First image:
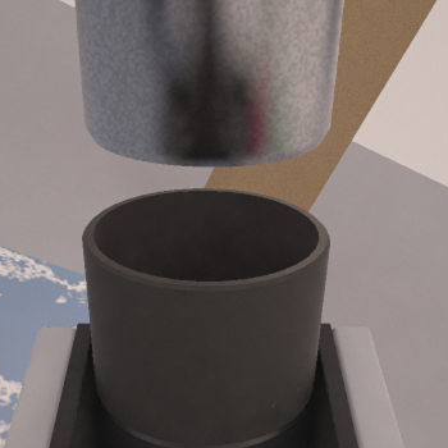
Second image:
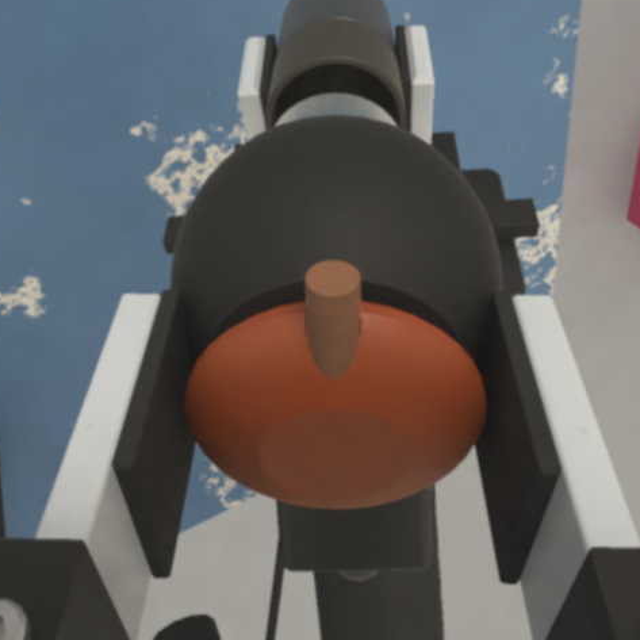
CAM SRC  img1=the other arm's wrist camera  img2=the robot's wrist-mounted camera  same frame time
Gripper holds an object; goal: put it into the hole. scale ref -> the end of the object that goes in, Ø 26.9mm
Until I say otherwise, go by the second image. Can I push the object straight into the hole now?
Yes. It's lined up and straight, so push it straight in.

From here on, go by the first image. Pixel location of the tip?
(207, 131)

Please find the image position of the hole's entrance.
(206, 229)

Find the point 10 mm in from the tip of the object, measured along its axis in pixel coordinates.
(208, 34)

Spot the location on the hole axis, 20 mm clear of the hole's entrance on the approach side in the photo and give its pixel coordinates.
(208, 53)

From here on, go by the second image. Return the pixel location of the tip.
(335, 154)

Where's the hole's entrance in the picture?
(335, 125)

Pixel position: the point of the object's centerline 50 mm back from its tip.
(334, 332)

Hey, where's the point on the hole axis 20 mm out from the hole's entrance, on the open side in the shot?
(335, 176)

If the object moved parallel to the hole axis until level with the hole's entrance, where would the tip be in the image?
(335, 125)

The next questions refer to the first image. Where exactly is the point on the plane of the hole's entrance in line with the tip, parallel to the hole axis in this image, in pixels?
(206, 229)

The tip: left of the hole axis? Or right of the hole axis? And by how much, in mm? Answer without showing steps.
0.0 mm
